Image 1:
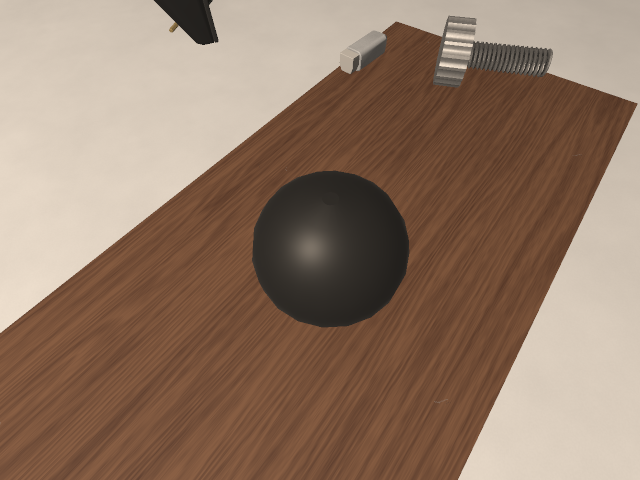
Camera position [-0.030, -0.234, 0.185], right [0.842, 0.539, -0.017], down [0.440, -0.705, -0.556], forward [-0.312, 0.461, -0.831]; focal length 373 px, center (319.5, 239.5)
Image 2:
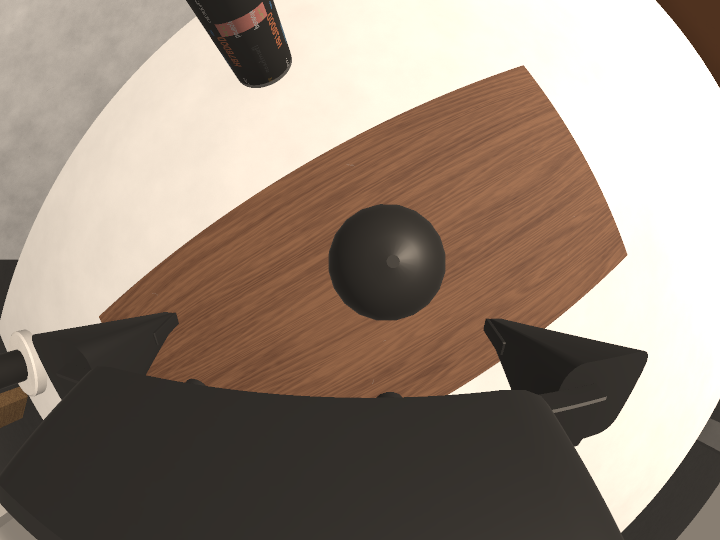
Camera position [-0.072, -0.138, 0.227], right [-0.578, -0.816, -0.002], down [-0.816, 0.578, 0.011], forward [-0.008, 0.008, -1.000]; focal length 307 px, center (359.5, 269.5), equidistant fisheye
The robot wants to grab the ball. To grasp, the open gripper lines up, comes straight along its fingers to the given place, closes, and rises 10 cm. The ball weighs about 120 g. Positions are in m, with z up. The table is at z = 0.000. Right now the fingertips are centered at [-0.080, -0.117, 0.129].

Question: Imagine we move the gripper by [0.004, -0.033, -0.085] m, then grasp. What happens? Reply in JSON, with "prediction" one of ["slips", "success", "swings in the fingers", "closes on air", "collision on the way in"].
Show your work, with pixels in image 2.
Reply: Open fingertips: [290, 259] and [467, 261]
Their height above the table: 0.044 m
Way in: clear.
The fingers overlap it by 0.029 m from their tips.
Width at the pads: 0.069 m
Once gripped, the pads press on it about 10° from head-on.
Weight: about 120 g
Center of mass: [387, 262]
The pads can hold that.
Answer: {"prediction": "success"}

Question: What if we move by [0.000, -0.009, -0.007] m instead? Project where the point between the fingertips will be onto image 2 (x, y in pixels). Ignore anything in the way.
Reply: [346, 306]

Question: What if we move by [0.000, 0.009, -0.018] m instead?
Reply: [310, 329]

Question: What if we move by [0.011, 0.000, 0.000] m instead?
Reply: [302, 298]

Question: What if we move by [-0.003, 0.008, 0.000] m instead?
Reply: [306, 345]

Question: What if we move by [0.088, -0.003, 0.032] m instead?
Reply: [154, 84]

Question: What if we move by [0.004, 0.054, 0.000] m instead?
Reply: [204, 392]

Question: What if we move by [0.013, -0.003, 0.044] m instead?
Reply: [266, 303]

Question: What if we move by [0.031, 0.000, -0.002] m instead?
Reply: [269, 247]
